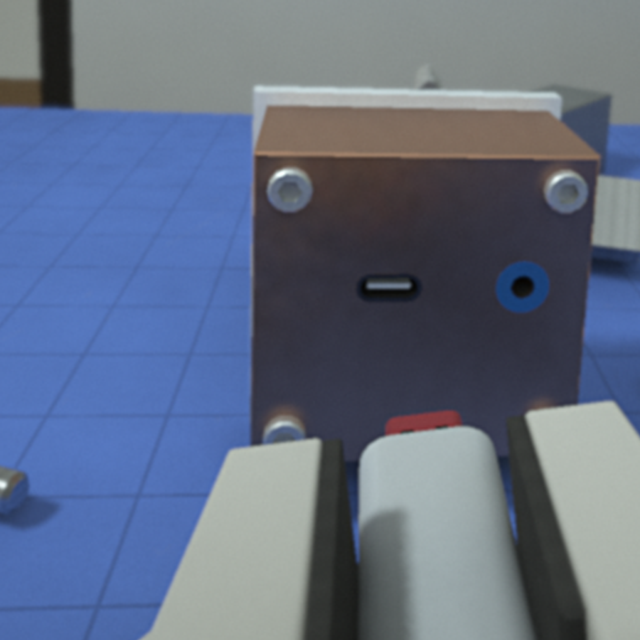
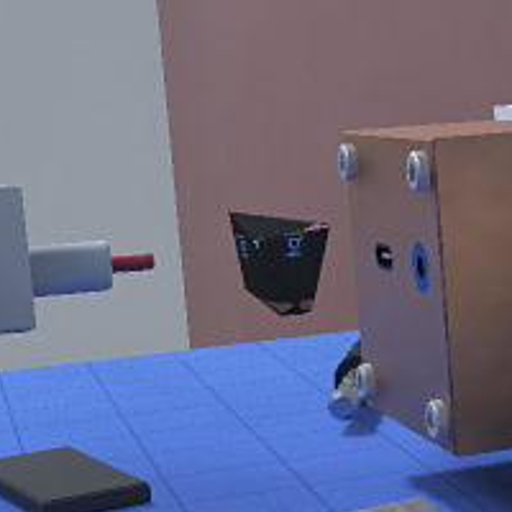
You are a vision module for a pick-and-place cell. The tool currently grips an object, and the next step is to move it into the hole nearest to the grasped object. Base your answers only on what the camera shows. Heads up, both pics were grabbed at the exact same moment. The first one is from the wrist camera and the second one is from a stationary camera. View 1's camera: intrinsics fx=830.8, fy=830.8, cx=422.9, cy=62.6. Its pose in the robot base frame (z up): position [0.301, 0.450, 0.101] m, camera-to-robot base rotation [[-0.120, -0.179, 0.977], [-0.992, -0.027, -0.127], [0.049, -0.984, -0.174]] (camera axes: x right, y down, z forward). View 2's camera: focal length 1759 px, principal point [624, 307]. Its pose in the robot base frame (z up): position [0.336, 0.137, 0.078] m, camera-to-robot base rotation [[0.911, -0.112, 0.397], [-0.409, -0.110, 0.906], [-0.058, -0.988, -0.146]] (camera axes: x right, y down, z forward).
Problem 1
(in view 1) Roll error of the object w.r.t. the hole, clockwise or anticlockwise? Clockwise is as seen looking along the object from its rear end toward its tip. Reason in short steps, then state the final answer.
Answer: Across its tip, its midline runs from [386, 427] to [460, 418]
Matched to the hole, that would run from [386, 422] to [460, 423]
So it's rolled about 8° anticlockwise
So: anticlockwise
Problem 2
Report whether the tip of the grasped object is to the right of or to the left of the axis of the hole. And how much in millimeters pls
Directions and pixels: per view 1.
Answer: right, 1.1 mm
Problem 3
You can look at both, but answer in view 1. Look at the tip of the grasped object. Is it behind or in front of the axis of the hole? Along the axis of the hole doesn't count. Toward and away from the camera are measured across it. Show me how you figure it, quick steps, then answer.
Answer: View 1: tip at [423, 423], hole at [389, 288]
View 2: tip at [152, 261], hole at [384, 256]
Let g be the gap along the axis, d the offset away from view 1's camera, and s the offset to the right in view 1
s ≈ 1.1 mm
In view 1 it looks 14.7 mm out along the axis: 0.44 g + 0.9 d - 0.01 s = 14.7
In view 2 it looks 38.4 mm out along the axis: 0.96 g - 0.03 d - 0.27 s = 38.4
Solving: g = 40.2 mm, d = -3.3 mm
So: in front
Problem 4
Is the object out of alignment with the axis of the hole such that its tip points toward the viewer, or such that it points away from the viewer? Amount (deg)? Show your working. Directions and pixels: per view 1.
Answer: If it were straight, the object would be seen about 34° from end-on
It's seen about 34° from end-on
Its rear end leans 34 - 34 = 0°
So: 0°
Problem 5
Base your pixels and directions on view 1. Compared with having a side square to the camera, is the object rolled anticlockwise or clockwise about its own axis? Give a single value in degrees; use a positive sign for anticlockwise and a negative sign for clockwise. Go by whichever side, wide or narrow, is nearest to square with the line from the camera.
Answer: 0
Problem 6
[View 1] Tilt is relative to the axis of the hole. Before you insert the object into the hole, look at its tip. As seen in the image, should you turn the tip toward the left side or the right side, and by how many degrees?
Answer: The left side, 3 degrees
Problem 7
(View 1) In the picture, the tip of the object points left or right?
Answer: right
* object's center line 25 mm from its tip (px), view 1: [443, 611]
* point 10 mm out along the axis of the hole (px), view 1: [394, 318]
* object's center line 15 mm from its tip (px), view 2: [58, 270]
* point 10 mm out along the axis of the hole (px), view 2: [328, 262]
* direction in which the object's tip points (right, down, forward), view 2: [0.93, -0.10, 0.35]
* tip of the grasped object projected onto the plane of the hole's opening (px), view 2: [383, 238]
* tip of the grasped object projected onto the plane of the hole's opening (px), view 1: [392, 268]
